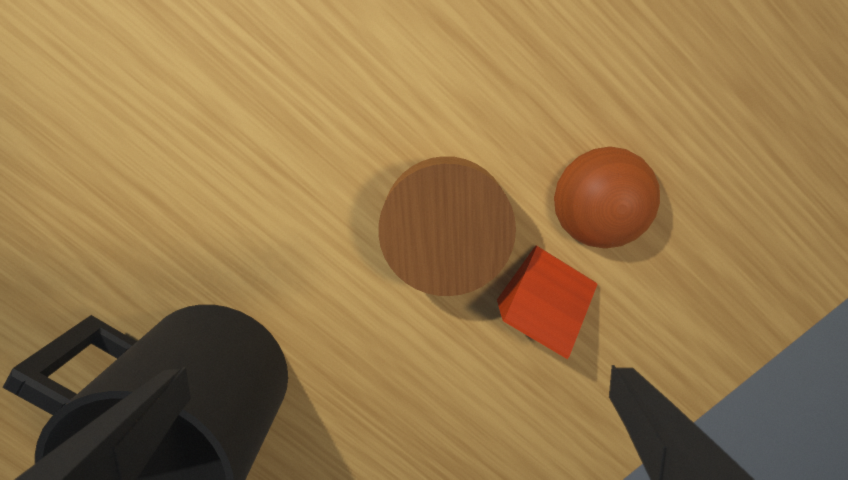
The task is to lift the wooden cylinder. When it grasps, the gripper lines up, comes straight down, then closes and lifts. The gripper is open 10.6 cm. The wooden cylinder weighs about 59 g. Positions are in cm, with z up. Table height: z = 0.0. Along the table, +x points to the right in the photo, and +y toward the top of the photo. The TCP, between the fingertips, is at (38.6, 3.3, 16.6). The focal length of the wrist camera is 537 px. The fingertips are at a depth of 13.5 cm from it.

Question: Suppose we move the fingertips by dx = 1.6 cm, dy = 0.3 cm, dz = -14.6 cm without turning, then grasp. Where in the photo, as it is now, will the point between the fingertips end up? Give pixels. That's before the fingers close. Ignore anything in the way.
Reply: (447, 222)

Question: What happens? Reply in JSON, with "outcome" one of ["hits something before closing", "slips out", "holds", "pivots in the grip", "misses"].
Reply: {"outcome": "holds"}

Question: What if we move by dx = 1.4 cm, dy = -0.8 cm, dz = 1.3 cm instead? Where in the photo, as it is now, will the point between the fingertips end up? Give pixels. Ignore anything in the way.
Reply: (454, 443)

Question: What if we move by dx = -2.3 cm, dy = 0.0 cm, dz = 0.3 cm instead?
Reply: (302, 387)
